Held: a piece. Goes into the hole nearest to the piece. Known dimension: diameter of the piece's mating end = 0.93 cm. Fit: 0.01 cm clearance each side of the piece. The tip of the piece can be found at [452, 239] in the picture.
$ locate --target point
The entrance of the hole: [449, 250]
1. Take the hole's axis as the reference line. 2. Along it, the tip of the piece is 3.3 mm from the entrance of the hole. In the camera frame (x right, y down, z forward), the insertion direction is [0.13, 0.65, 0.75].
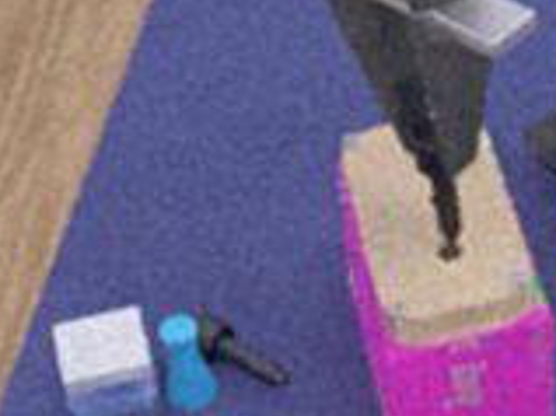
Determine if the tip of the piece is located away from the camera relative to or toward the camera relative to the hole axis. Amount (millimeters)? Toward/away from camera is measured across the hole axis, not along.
1.9 mm away
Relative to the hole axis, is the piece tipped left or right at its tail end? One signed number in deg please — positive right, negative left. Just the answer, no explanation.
2
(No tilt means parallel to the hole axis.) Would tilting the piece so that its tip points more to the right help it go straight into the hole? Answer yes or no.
yes
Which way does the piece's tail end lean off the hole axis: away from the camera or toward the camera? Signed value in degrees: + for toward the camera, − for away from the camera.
-5
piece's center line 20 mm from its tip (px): [445, 194]
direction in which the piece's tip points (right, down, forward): [0.10, 0.72, 0.69]
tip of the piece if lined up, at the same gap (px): [448, 243]
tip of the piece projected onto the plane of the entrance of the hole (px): [454, 245]
